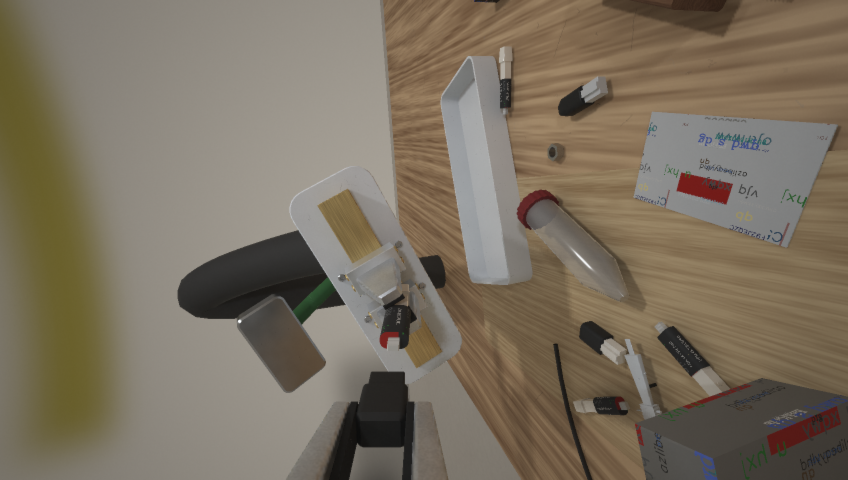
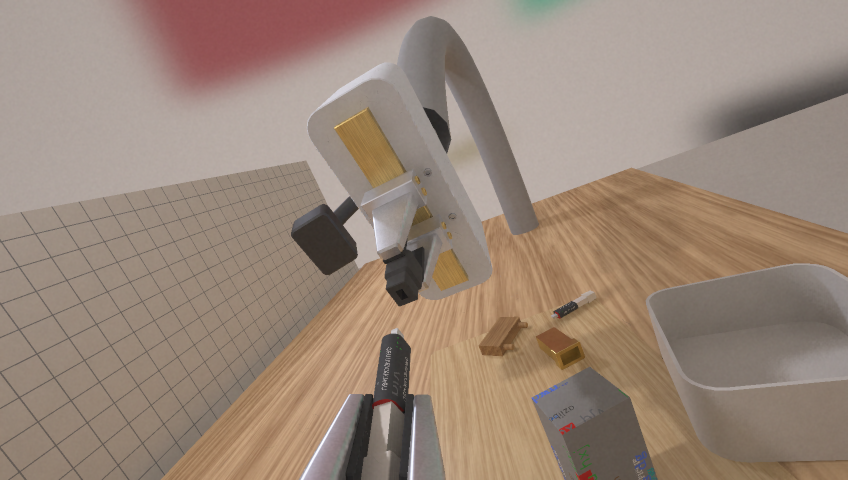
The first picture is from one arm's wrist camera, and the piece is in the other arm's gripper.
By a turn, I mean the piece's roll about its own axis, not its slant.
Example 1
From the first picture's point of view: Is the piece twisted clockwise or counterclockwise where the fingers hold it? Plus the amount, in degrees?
Clockwise, 27.6 deg

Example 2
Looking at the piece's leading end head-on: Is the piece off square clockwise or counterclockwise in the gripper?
Clockwise

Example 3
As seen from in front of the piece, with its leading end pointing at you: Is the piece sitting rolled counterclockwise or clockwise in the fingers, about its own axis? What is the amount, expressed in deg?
Clockwise, 27.6 deg

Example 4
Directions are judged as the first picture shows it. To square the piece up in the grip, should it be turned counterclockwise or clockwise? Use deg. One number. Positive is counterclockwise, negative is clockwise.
+27.6
